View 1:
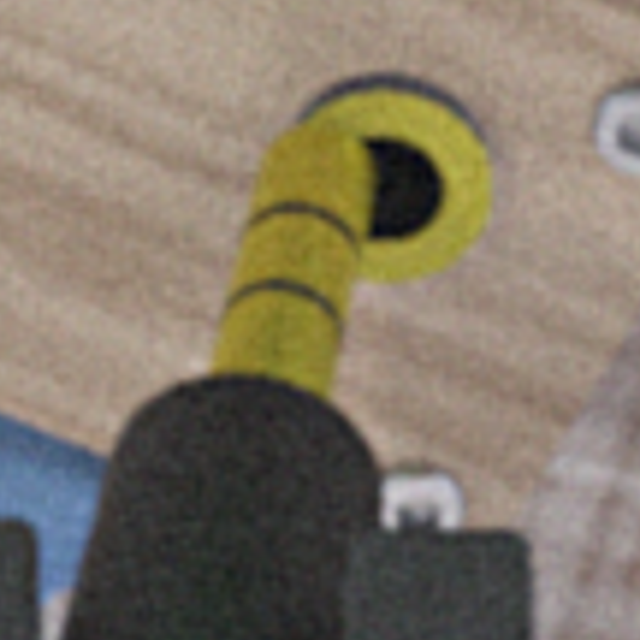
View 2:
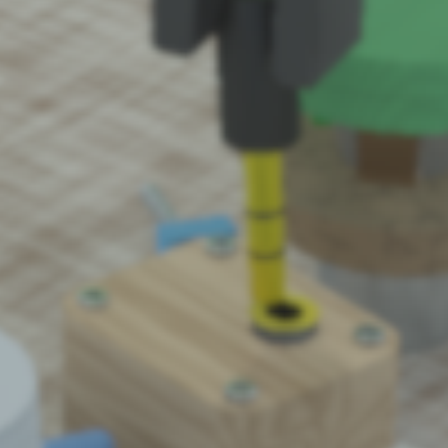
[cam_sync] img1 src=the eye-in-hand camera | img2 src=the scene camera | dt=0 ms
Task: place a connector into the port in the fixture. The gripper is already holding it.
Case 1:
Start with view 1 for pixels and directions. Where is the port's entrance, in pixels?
[384, 189]
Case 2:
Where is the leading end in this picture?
[318, 167]
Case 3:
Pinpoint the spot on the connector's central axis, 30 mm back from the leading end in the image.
[246, 489]
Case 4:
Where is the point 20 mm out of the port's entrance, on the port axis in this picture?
[368, 385]
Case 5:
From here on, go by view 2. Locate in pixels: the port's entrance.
[284, 311]
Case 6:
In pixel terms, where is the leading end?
[268, 298]
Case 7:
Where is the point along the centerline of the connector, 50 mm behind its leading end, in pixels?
[255, 20]
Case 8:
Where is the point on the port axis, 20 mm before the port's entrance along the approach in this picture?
[287, 203]
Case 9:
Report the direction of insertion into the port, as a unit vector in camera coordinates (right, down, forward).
[-0.05, 0.80, 0.59]
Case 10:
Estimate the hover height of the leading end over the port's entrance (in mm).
0.7 mm
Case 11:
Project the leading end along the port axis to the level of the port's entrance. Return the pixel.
[268, 302]
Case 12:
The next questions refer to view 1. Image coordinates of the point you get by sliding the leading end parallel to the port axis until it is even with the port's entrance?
[319, 160]
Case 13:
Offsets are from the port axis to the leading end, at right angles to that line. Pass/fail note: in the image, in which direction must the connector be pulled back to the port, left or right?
Right
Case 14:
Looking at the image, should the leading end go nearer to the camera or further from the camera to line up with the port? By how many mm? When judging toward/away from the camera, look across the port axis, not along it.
further, 1.4 mm
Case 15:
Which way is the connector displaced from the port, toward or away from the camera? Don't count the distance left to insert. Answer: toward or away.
toward
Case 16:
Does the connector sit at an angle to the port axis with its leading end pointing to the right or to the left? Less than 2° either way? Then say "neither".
right
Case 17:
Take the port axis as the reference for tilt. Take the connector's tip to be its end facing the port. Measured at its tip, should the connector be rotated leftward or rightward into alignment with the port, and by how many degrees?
Leftward, 3.2°
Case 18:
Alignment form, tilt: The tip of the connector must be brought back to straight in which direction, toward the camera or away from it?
The tip must be brought back 2.0° away from the camera.
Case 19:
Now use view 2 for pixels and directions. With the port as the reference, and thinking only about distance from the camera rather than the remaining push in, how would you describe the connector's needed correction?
Closer to the camera
